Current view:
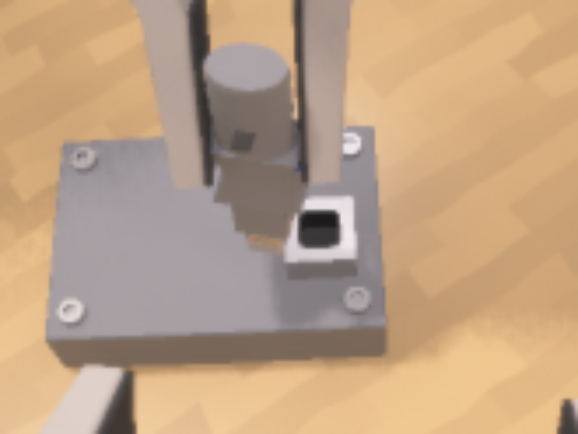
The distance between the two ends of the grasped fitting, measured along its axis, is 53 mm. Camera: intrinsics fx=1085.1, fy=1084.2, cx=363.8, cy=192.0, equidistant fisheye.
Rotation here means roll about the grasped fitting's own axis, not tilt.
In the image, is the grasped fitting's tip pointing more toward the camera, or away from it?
Away

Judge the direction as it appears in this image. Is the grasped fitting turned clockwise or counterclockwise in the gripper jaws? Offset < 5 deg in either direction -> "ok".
Clockwise
